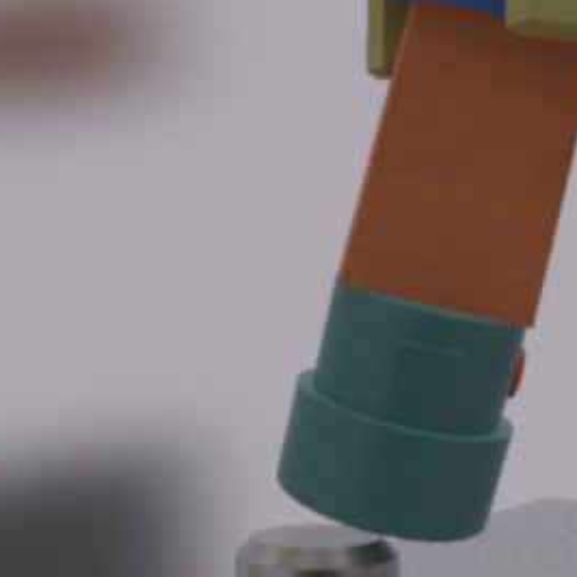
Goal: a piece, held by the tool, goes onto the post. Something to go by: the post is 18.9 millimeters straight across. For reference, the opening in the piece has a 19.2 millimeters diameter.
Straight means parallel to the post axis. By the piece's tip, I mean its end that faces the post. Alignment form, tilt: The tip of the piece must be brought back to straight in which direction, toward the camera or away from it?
The tip must be brought back 10° toward the camera.

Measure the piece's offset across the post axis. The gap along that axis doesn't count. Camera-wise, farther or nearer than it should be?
Farther

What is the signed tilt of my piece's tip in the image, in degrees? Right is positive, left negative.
-13°

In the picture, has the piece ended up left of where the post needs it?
No

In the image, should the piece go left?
Yes

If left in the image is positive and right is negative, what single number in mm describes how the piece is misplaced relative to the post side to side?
-7.3 mm
